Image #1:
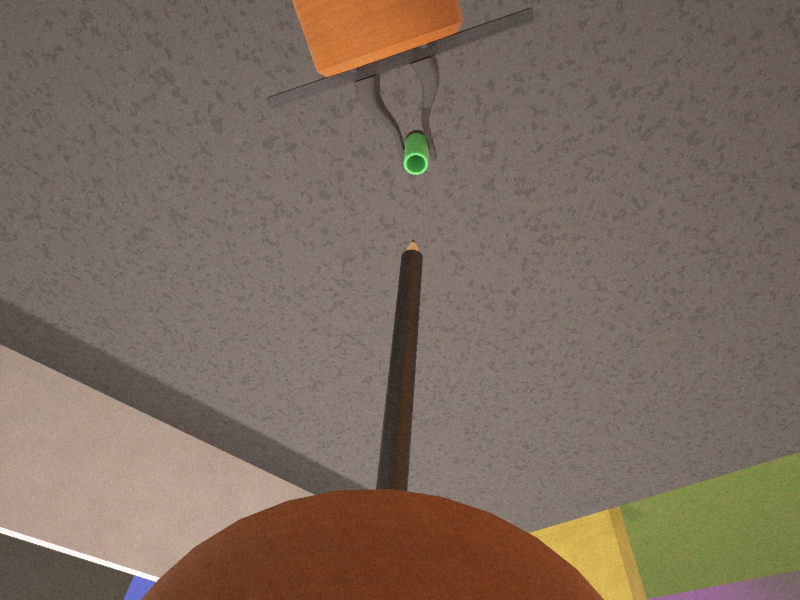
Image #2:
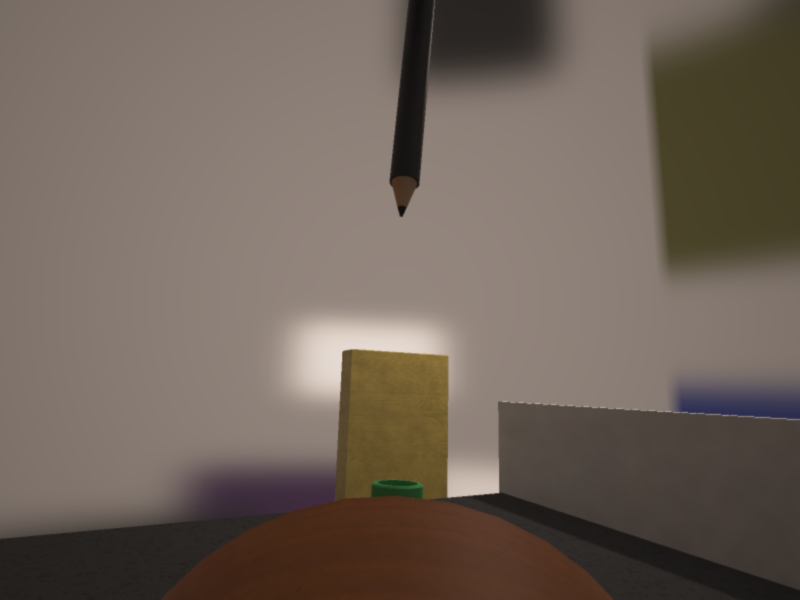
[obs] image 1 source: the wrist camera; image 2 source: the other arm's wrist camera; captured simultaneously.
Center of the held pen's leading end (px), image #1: [413, 240]
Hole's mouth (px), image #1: [415, 164]
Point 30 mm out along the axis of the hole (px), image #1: [414, 197]
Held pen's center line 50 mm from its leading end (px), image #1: [404, 344]
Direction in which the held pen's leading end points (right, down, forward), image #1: [0.08, -0.75, 0.66]
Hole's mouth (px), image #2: [397, 483]
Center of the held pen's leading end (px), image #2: [401, 216]
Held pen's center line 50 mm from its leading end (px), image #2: [415, 62]
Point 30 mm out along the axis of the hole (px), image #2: [401, 353]
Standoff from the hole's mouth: 0.0655 m
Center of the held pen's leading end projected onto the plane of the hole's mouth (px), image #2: [392, 484]
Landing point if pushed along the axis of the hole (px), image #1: [416, 158]
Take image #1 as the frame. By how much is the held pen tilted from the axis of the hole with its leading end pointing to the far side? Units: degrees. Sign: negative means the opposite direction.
-4
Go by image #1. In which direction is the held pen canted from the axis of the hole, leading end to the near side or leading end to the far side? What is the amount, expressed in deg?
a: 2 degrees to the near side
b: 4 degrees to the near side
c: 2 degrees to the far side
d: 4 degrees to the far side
b
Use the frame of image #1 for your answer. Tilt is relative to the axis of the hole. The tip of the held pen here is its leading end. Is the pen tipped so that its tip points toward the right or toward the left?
Its tip points toward the right.
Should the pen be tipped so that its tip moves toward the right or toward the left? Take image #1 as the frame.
Its tip should move toward the left.
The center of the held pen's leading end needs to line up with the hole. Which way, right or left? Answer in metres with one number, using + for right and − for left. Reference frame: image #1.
-0.0003
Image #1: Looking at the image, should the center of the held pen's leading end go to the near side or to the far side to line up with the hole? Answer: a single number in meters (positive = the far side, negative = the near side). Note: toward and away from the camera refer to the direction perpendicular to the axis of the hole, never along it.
0.0030
